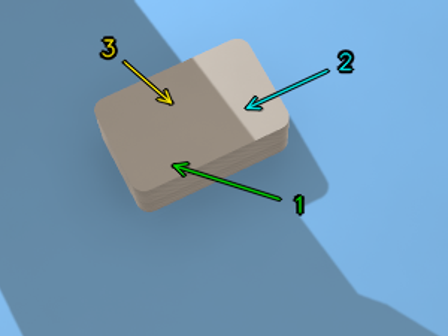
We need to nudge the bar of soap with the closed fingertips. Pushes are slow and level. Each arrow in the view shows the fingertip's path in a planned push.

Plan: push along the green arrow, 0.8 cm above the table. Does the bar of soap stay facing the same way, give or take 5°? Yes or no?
No

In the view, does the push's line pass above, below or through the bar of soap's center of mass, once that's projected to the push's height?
Below it

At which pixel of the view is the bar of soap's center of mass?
(193, 125)

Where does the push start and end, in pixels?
From (279, 199) to (174, 165)
